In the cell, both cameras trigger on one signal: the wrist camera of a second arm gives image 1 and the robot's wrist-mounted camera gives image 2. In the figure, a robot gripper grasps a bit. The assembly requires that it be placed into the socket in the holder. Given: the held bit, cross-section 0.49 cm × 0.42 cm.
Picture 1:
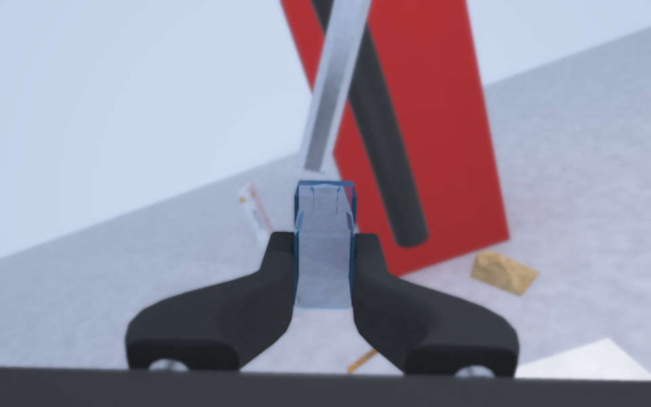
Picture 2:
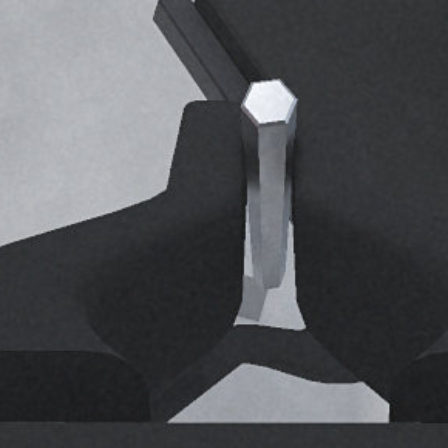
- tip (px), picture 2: (269, 274)
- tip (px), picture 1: (311, 170)
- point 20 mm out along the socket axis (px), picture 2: (155, 341)
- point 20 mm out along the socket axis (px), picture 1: (327, 87)
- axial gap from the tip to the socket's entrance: 8 mm
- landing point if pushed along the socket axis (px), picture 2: (259, 279)

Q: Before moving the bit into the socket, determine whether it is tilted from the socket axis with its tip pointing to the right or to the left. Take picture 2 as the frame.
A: right

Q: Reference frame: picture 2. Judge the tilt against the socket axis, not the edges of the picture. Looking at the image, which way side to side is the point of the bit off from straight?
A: Right
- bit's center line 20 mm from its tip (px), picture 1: (344, 32)

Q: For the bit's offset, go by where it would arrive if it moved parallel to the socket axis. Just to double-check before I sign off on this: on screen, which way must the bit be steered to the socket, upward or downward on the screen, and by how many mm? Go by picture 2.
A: Downward, 10 mm

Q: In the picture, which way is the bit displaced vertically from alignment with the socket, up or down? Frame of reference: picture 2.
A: Up
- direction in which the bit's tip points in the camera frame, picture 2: [0.01, 0.48, 0.88]

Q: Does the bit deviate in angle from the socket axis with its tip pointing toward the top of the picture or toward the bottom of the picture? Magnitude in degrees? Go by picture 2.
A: down, 8°
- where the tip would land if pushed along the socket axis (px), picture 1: (310, 219)
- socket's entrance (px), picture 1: (325, 187)
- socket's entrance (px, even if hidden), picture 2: (145, 343)

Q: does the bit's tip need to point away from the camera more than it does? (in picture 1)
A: yes

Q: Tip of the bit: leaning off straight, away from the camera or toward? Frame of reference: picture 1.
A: Toward
